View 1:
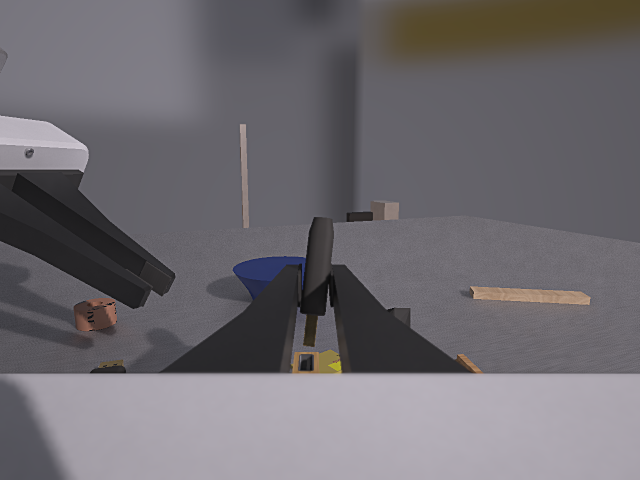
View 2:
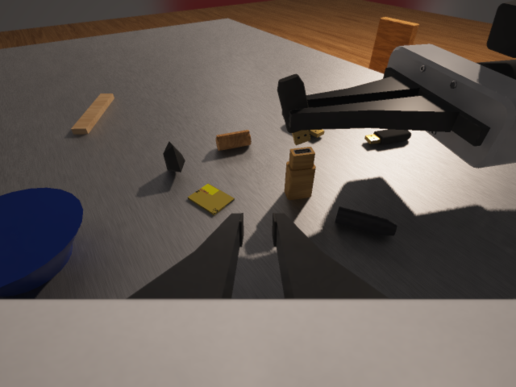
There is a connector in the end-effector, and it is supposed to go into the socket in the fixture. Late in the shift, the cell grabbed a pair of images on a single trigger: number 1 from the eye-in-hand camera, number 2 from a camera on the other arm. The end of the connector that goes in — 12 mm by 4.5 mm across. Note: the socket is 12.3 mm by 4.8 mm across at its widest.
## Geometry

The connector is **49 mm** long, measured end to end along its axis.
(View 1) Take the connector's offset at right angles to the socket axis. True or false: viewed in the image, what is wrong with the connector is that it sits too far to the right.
True
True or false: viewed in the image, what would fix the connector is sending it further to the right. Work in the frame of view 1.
False
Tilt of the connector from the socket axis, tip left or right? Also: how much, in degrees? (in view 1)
Left, 7°
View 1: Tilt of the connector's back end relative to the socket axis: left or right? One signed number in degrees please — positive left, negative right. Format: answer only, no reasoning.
-7
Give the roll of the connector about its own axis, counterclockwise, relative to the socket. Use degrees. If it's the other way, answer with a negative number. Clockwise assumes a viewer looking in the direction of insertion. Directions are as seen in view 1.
0
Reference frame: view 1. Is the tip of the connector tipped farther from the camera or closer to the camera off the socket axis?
Closer
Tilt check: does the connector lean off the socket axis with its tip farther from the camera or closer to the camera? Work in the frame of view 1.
Closer
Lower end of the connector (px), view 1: [308, 343]
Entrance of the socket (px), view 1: [306, 362]
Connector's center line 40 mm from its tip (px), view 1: [320, 242]
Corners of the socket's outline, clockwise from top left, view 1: [300, 354], [312, 354], [312, 370], [299, 370]
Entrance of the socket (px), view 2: [302, 151]
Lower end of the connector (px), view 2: [302, 141]
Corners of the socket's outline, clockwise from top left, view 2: [294, 150], [309, 148], [311, 151], [295, 153]
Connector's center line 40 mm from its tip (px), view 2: [291, 91]
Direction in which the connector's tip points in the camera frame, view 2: [0.28, 0.76, 0.58]
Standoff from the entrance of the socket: 7.7 mm
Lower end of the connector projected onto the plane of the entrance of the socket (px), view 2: [301, 150]
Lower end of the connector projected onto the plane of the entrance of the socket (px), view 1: [308, 361]
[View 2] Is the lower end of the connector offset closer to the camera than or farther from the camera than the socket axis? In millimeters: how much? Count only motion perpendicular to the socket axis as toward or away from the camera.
Farther, 0.8 mm
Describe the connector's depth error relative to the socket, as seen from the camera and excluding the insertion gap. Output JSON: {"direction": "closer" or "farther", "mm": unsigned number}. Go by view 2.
{"direction": "farther", "mm": 0.8}
